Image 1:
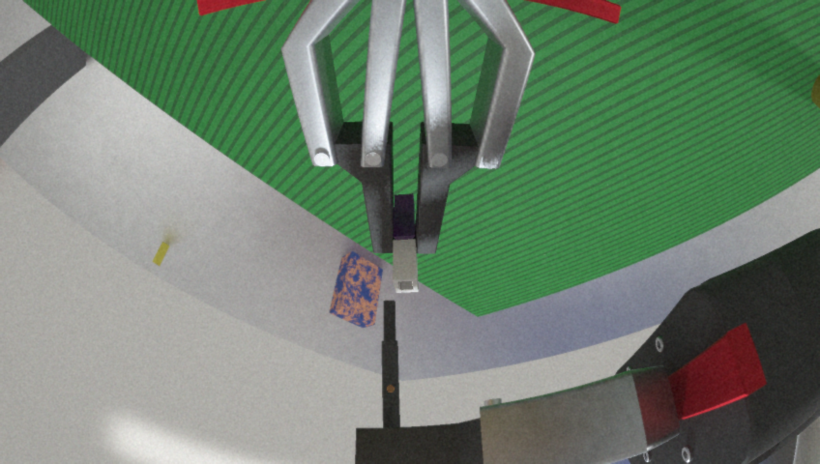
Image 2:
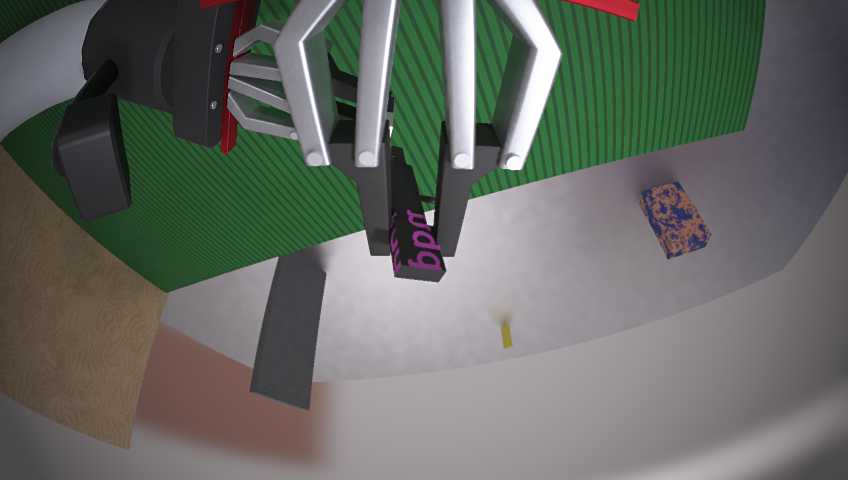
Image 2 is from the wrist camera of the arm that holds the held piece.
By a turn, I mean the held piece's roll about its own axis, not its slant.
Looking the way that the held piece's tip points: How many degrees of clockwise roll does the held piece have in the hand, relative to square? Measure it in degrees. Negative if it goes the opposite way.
21

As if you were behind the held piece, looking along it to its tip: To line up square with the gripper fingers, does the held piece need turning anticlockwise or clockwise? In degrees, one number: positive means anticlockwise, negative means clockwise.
21
